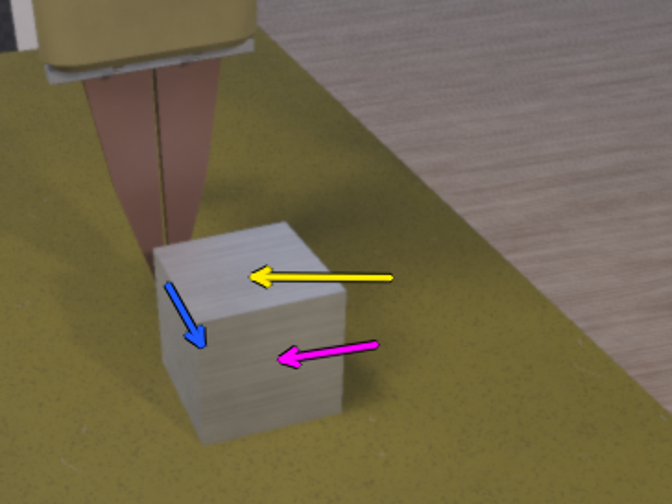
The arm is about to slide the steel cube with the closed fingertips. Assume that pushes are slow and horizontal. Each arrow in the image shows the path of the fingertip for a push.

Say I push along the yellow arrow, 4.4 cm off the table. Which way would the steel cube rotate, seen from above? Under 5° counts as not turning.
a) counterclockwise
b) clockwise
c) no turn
a
